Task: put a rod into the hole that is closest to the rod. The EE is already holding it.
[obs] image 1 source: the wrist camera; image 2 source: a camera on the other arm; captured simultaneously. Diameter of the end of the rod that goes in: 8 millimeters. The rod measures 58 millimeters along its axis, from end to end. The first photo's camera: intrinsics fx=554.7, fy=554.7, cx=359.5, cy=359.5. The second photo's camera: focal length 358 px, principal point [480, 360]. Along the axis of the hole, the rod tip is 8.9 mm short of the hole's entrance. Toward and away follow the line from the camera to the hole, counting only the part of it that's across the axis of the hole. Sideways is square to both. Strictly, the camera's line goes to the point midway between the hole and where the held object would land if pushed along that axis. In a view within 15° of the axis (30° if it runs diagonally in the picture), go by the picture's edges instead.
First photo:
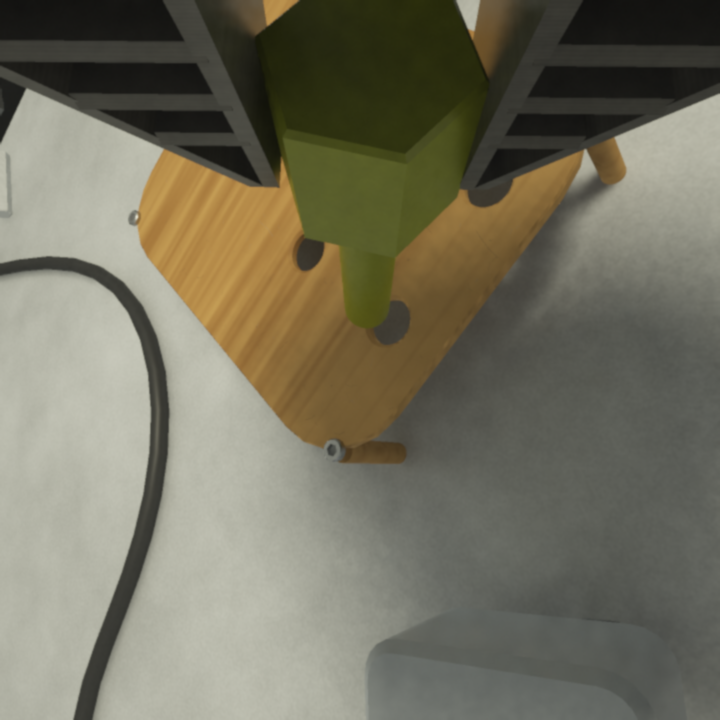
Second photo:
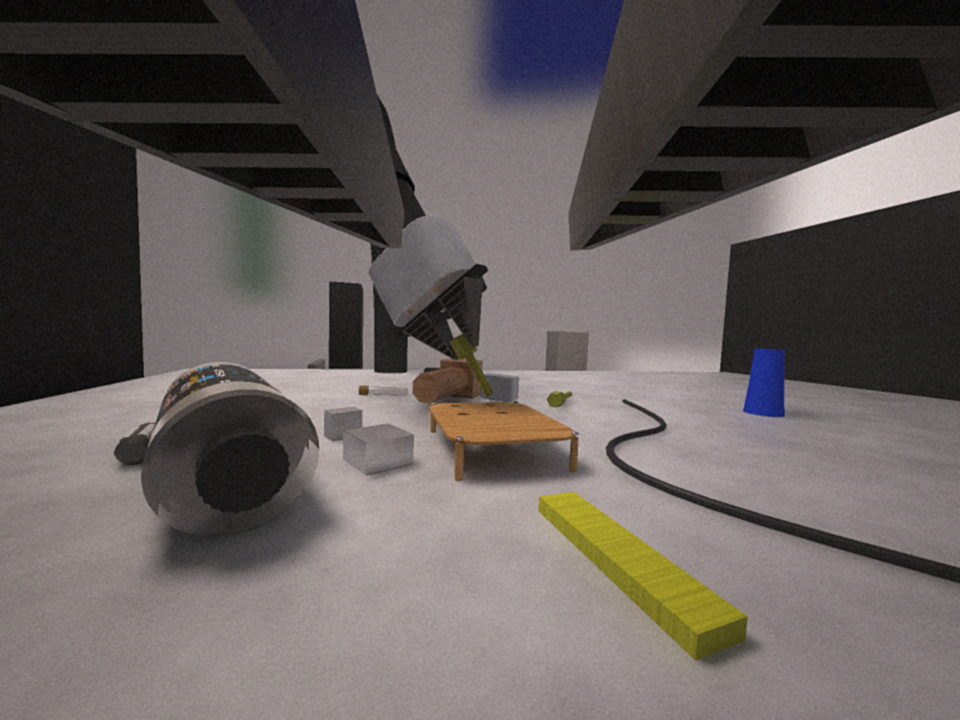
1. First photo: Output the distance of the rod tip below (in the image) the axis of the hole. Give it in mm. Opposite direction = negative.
-0.8
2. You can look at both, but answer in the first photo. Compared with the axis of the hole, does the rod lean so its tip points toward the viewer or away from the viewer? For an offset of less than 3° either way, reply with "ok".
away
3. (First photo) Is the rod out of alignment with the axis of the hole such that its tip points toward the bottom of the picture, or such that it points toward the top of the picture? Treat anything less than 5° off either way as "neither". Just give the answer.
down
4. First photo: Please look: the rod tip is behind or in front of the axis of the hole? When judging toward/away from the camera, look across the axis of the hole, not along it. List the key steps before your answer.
The first photo: tip at [366, 307], hole at [387, 320]
The second photo: tip at [490, 394], hole at [491, 405]
Let g be the gap along the axis, d the offset away from the first photo's camera, and s the offset downward in the first photo
s ≈ -0.8 mm
In the first photo it looks 4.4 mm out along the axis: 0.57 g + 0.82 d + 0.01 s = 4.4
In the second photo it looks 8.8 mm out along the axis: 0.98 g - 0.17 d + 0.11 s = 8.8
Solving: g = 8.9 mm, d = -0.8 mm
Final answer: in front
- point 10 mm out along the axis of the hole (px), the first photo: [358, 308]
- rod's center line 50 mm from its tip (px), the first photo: [369, 124]
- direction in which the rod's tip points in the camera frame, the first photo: [0.01, 0.25, 0.97]
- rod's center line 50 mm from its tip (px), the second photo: [463, 345]
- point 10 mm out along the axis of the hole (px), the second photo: [491, 393]
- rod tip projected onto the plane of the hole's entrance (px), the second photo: [489, 405]
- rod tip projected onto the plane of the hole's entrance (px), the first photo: [392, 318]
